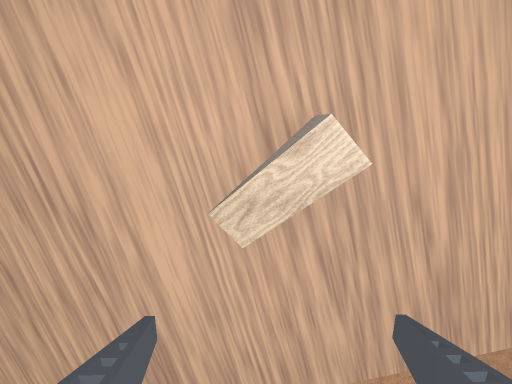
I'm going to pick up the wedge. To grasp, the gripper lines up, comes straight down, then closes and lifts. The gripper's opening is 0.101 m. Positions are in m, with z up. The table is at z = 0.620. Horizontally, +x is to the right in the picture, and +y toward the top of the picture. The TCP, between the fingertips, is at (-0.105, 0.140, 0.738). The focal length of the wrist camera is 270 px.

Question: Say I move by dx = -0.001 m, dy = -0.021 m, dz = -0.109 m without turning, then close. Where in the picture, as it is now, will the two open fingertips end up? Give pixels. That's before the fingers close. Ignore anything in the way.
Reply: (202, 253) and (323, 252)

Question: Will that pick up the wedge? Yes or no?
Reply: No

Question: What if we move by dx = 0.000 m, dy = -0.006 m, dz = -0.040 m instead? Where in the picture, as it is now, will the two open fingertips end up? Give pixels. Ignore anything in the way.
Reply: (181, 284) and (357, 283)

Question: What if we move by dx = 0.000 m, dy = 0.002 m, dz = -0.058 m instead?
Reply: (187, 258) and (347, 257)
